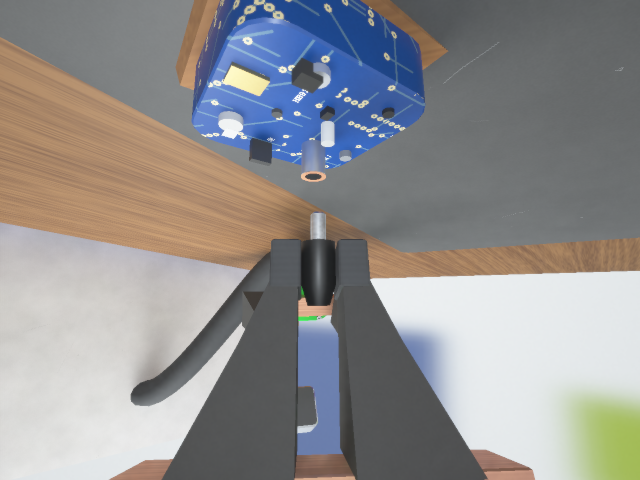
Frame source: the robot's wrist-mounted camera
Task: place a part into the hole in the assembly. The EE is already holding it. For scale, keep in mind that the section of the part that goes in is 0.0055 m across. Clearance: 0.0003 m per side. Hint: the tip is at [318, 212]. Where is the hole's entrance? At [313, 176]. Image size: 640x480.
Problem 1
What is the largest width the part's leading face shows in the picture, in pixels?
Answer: 10 px
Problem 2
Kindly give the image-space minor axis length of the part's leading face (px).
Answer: 3 px
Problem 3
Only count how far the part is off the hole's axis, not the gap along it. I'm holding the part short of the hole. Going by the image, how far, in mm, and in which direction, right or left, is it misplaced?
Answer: 2 mm, right
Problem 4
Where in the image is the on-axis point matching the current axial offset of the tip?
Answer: [313, 209]
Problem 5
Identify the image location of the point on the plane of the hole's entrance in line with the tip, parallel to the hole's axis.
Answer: [318, 180]
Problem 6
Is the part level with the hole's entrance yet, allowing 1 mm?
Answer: No
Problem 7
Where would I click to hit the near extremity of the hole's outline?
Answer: [313, 173]
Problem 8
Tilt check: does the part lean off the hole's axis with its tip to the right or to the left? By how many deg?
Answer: 0°
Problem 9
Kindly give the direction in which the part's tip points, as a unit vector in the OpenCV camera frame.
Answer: [-0.01, -0.98, 0.19]
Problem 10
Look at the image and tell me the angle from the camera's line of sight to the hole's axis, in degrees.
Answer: 67°
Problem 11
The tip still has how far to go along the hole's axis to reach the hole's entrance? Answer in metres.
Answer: 0.012 m
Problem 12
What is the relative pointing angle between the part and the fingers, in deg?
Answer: 13°
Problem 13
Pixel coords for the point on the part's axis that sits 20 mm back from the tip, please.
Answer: [318, 267]
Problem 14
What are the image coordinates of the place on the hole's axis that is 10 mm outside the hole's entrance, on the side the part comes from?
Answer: [313, 203]
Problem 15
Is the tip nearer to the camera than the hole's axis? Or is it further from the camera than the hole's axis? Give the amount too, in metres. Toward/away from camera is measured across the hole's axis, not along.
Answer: Further, 0.004 m
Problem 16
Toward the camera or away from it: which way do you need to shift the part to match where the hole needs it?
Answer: Toward
